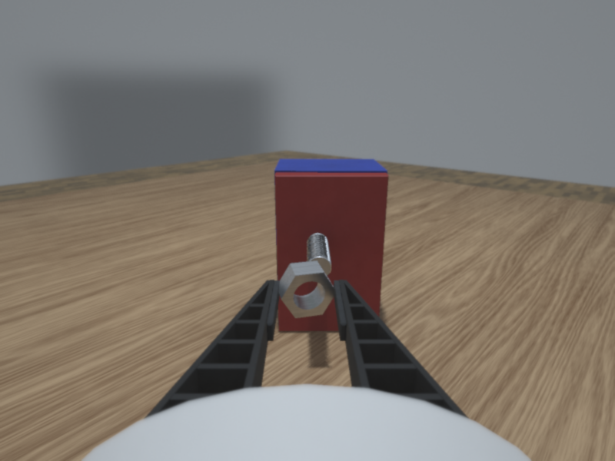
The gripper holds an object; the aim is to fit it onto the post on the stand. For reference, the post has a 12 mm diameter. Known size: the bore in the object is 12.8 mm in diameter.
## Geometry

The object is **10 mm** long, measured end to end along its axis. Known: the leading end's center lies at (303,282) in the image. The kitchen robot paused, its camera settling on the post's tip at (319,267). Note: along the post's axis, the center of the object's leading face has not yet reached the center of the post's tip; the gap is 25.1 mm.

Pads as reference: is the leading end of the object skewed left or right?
Left

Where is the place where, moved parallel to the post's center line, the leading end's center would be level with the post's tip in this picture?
(303,259)

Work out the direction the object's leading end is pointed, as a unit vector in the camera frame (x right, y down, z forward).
[-0.24, -0.39, 0.89]

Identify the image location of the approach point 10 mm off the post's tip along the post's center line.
(320,276)

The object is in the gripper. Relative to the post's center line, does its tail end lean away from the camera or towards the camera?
Away

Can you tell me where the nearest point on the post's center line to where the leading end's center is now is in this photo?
(321,292)

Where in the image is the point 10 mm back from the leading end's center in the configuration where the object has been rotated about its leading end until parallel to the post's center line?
(303,293)

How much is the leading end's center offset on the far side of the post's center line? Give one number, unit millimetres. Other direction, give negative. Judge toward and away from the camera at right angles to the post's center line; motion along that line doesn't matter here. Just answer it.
-5

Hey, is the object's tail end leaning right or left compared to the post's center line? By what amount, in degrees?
Right, 13.7°

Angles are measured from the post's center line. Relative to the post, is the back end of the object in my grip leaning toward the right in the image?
Yes
